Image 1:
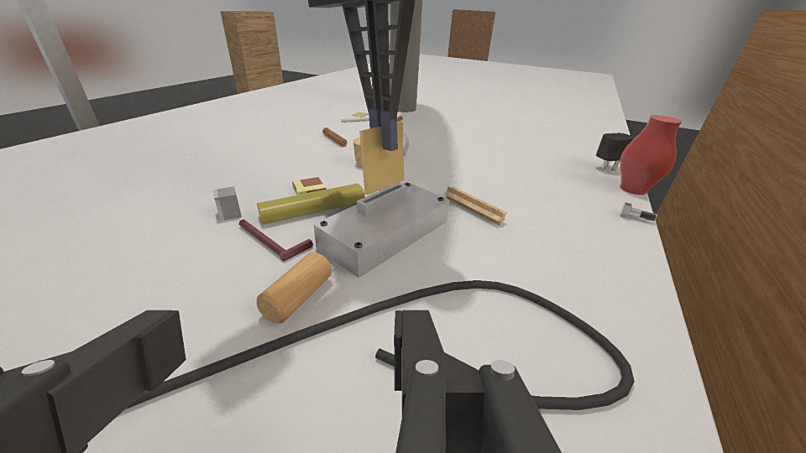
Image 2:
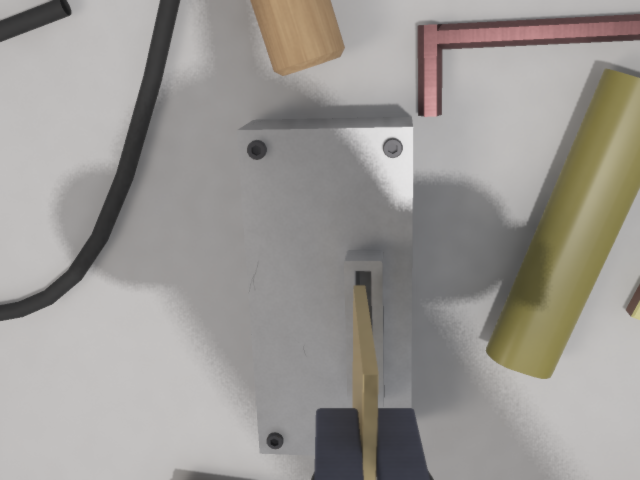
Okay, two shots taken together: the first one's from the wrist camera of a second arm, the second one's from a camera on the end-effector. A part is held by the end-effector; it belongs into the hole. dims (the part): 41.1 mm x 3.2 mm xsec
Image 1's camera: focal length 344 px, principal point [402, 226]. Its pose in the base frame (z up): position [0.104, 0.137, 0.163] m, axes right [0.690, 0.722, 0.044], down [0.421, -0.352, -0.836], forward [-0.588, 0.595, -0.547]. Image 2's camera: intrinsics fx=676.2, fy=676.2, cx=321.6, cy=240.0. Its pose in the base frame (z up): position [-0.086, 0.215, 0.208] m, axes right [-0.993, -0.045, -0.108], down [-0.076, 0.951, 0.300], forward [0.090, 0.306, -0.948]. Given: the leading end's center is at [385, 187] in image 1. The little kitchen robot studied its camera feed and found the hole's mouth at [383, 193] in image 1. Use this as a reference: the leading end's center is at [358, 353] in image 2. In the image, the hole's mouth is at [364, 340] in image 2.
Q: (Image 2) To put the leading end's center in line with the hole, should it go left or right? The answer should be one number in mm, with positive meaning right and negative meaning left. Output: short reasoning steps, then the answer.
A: Leading end at [358, 353], hole at [364, 340]
Gap along the axis ≈ 5.8 mm
Pushed straight in, it lands at [359, 344]
Its miss has a component of 4.3 px left
Scale that way ≈ 3.49 px/mm
Offset = 4.3 / 3.49 = 1.2 mm
Final answer: 1.2
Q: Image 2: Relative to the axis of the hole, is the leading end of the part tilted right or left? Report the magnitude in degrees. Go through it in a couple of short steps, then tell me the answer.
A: Leading end at [358, 353]
30 mm back along its center line: [364, 412]
If it were straight, that would be at [351, 411]
The difference has a component of 13.3 px right
At about 4.23 px/mm, that's 13.3 / 4.23 = 3.1 mm
Its tail end leans asin(3.1 / 30) = 6° that way, so its leading end points left
Final answer: Left, 6°
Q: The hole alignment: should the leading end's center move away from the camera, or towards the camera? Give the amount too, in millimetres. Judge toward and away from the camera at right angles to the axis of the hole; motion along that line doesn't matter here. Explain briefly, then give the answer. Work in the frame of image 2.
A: Image 2: leading end at [358, 353], hole at [364, 340]
Image 1: leading end at [385, 187], hole at [383, 193]
Let g be the gap along the axis, d the offset away from image 2's camera, and s the offset to the right in image 2
s ≈ -1.2 mm
In image 2 it looks 3.7 mm out along the axis: 0.44 g + 0.9 d + 0.01 s = 3.7
In image 1 it looks 5.1 mm out along the axis: 0.88 g + 0.29 d + 0.36 s = 5.1
Solving: g = 5.9 mm, d = 1.3 mm
Final answer: Towards, 1.3 mm
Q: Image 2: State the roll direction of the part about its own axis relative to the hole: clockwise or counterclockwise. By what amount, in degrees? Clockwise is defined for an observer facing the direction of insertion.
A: Clockwise, 2°
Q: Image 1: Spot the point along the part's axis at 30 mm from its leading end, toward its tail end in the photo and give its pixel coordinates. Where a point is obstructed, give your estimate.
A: [383, 150]
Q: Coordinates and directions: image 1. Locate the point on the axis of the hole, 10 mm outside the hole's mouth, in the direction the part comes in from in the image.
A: [383, 182]
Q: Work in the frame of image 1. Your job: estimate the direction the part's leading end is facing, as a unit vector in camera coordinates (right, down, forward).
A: [0.03, 0.88, 0.48]
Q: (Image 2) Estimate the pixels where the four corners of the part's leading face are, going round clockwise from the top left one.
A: [353, 285], [365, 285], [363, 417], [352, 417]
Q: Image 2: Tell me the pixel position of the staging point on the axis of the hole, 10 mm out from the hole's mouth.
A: [362, 357]
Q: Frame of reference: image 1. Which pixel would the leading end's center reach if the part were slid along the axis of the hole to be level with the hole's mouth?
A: [385, 193]
